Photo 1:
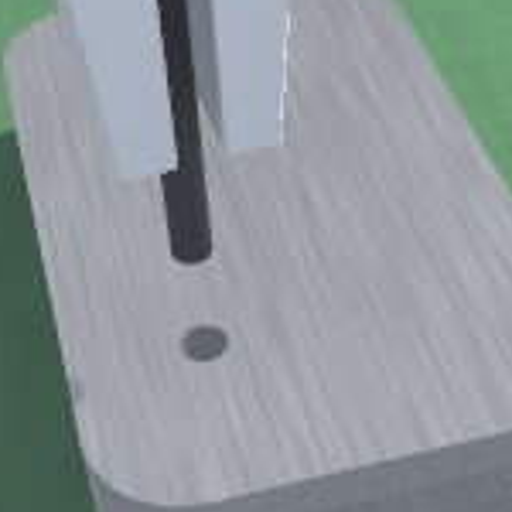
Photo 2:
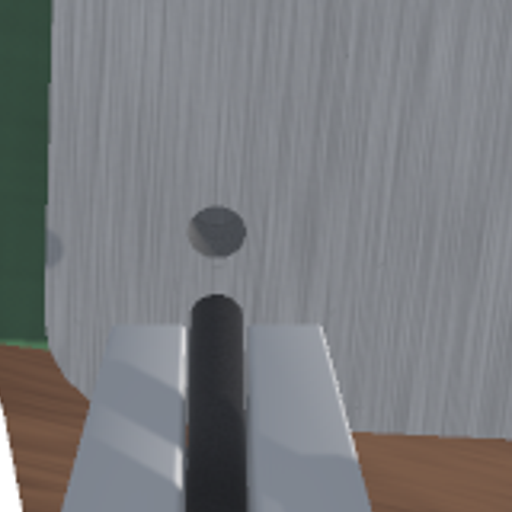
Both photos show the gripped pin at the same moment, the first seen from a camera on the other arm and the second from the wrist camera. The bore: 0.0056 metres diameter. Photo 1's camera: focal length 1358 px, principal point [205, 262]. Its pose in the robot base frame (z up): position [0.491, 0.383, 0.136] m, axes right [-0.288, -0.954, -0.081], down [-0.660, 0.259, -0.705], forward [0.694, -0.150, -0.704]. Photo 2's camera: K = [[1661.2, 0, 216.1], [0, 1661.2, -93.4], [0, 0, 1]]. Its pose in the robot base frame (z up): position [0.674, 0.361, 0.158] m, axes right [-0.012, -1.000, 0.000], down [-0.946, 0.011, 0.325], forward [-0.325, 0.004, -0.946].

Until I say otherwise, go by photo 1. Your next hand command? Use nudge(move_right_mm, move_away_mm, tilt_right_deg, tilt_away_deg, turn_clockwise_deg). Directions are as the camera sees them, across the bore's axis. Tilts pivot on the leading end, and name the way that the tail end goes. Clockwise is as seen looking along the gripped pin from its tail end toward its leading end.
nudge(0.1, -0.3, 0, 0, 0)
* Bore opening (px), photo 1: [204, 343]
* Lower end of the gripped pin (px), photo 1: [191, 249]
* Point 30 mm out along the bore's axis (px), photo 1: [179, 143]
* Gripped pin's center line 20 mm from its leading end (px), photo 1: [173, 102]
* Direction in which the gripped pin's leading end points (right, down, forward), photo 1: [0.08, 0.71, 0.70]
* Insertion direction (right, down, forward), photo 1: [0.08, 0.71, 0.70]
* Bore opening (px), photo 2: [216, 232]
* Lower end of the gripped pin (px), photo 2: [216, 317]
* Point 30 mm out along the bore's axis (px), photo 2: [216, 428]
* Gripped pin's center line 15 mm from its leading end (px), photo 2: [216, 424]
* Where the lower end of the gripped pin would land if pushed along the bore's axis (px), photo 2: [216, 229]
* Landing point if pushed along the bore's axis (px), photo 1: [203, 341]
